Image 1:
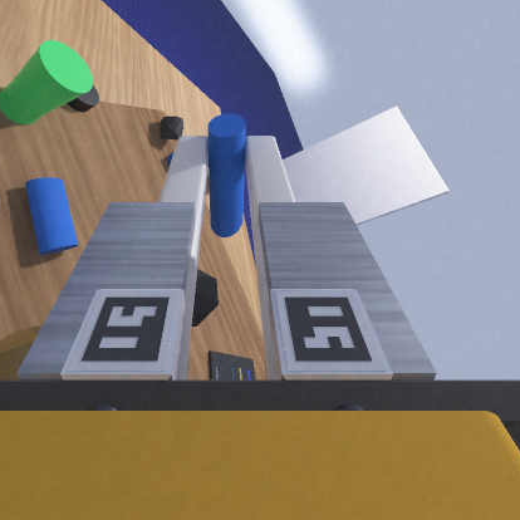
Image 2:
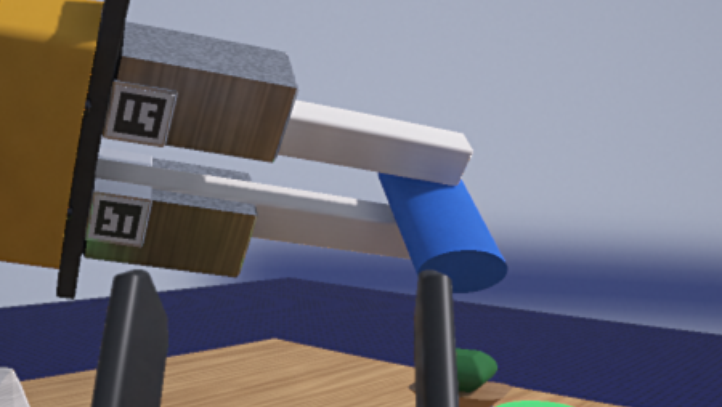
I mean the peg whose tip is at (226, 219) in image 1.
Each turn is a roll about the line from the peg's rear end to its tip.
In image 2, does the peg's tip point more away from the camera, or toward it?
Toward
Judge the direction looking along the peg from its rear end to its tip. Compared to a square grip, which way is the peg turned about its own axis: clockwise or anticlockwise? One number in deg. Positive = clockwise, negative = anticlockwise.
6.8
